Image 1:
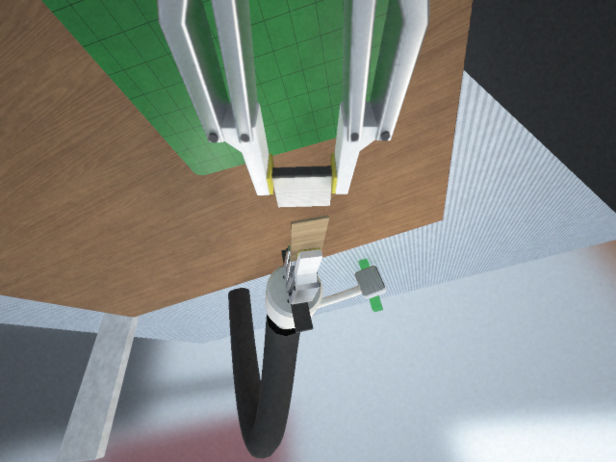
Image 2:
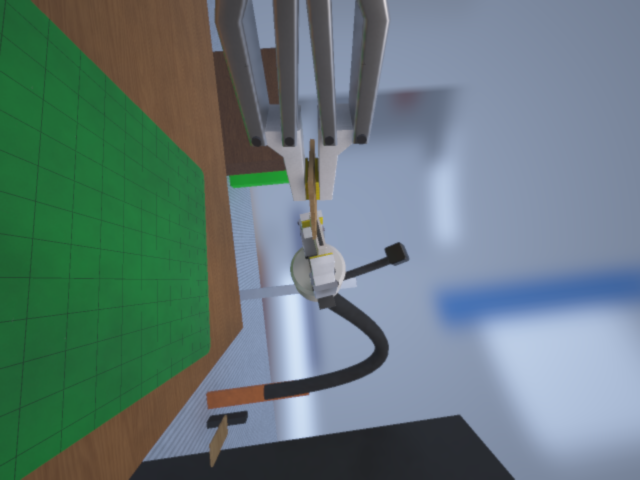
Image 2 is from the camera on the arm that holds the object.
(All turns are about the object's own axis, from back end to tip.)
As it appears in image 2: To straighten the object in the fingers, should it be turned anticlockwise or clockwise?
anticlockwise
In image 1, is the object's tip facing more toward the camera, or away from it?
toward
